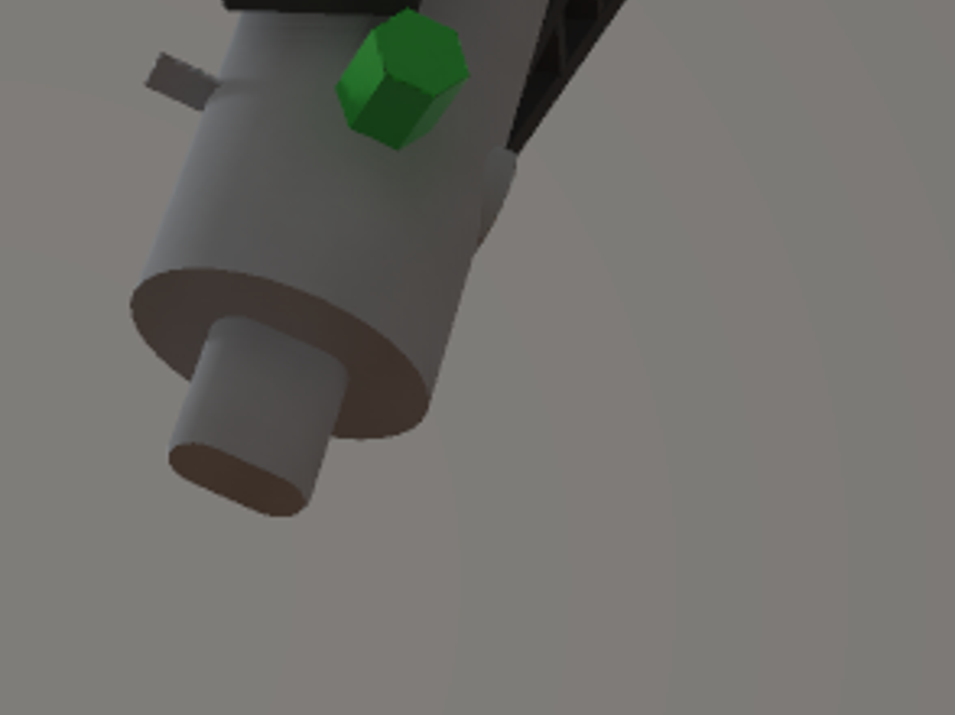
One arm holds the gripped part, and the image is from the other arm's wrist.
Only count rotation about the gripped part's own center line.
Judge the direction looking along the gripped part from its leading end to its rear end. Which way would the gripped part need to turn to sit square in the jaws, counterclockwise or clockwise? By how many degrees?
Counterclockwise, 31.2 degrees
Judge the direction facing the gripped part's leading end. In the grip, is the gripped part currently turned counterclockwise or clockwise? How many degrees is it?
Clockwise, 31.2 degrees
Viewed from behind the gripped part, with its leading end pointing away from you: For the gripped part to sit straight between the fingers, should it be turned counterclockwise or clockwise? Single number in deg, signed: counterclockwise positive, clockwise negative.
-31.2
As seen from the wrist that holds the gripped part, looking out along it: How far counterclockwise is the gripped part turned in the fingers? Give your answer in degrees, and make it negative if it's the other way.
31.2
